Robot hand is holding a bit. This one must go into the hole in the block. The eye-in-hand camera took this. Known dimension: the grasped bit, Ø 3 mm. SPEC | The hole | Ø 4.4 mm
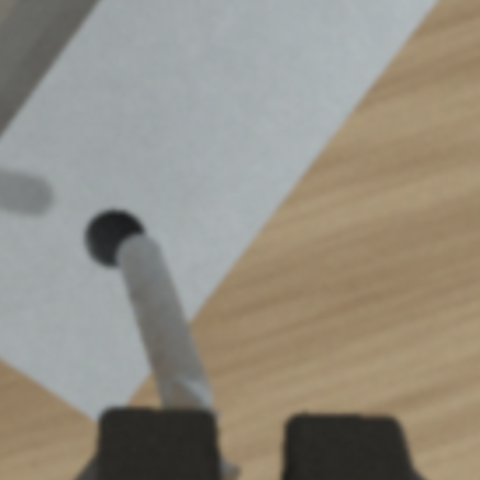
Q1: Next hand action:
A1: Tilt the bit's back end 6 degrees to the left, pivoting on its leading end. Shift the bit 1.7 mm to the left and 1.5 mm further from the camera. Then push it straight in.
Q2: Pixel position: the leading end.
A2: [139, 254]
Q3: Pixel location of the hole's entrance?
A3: [115, 239]
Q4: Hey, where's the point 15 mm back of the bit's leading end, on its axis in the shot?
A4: [166, 334]
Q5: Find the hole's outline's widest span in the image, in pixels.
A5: 63
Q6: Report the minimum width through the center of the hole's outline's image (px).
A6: 59
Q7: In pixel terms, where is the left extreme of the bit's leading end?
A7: [117, 255]
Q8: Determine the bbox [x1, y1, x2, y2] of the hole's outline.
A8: [84, 209, 146, 268]
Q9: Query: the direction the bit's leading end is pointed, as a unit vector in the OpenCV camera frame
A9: [-0.11, -0.29, 0.95]
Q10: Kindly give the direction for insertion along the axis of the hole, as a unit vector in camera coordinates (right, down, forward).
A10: [0.00, -0.29, 0.96]
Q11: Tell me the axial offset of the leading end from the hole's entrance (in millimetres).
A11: 7.8
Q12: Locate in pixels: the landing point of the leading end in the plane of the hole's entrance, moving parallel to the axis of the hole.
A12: [139, 218]
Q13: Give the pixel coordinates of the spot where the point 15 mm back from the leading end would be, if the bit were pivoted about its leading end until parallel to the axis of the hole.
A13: [139, 334]
